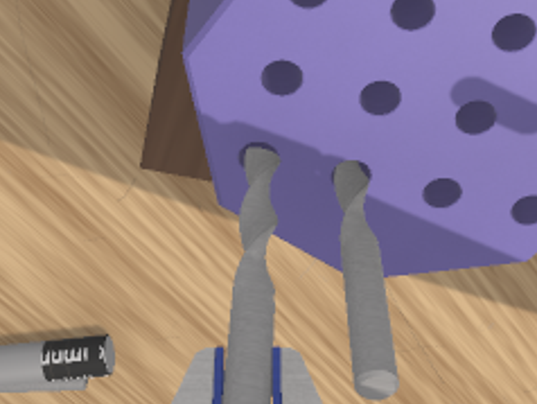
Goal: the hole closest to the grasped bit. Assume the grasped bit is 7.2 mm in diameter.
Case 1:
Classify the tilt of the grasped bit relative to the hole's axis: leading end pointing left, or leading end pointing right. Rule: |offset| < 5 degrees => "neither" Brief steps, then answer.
Leading end at (263, 155)
50 mm back along its center line: (250, 348)
If it were straight, that would be at (262, 348)
The difference has a component of 12.5 px left
At about 6.41 px/mm, that's 12.5 / 6.41 = 2.0 mm
Its tail end leans asin(2.0 / 50) = 2° that way, so its leading end points right
Final answer: neither
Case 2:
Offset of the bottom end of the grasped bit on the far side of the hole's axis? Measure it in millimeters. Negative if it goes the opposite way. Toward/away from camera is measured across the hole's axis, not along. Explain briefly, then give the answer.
Leading end at (263, 155), hole at (258, 158)
Gap along the axis ≈ 2.4 mm
Pushed straight in, it lands at (263, 148)
Its miss has a component of 10.3 px to the near side
Scale that way ≈ 3.96 px/mm
Offset = 10.3 / 3.96 = 2.6 mm
Final answer: -2.6
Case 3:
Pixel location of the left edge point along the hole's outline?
(238, 158)
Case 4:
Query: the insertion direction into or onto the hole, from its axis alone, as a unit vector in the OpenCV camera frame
[0.01, -0.57, 0.82]
